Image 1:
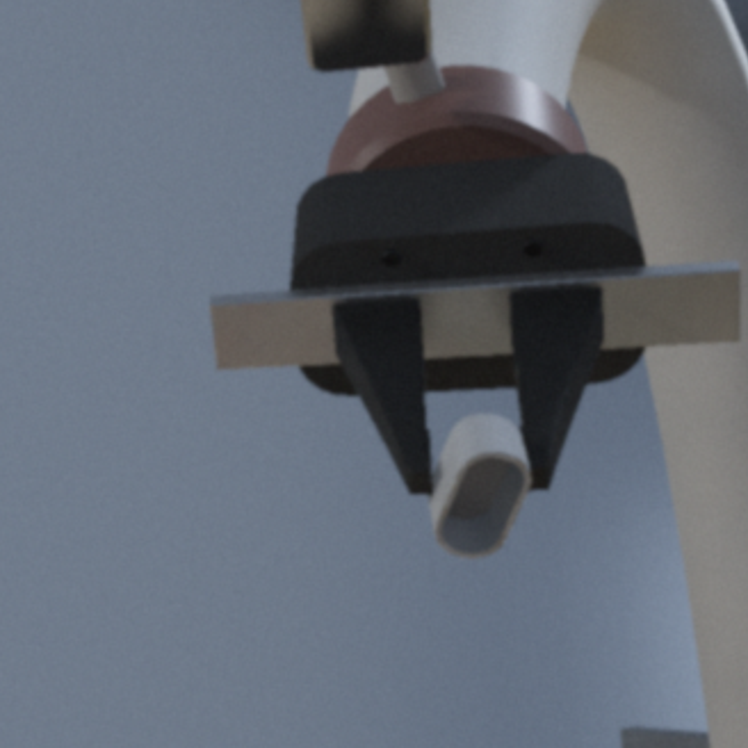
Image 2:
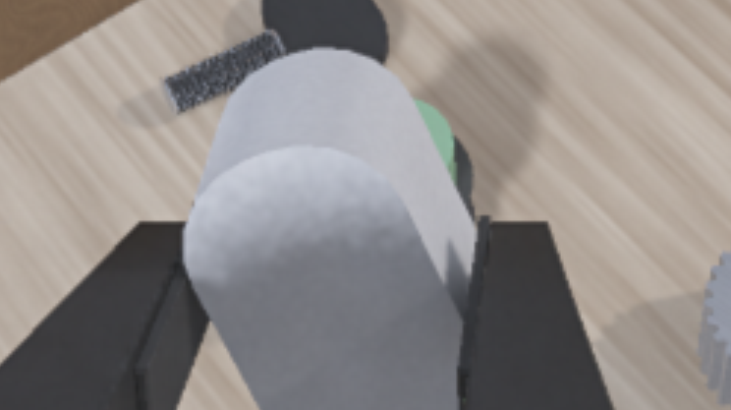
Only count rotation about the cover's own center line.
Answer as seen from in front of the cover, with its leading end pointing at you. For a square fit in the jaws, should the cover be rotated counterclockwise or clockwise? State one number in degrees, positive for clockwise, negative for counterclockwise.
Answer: -22.1
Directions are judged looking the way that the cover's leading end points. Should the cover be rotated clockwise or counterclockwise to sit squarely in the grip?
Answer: Clockwise
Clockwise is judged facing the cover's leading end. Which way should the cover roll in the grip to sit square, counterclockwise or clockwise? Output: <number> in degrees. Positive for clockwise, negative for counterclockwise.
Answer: -22.1
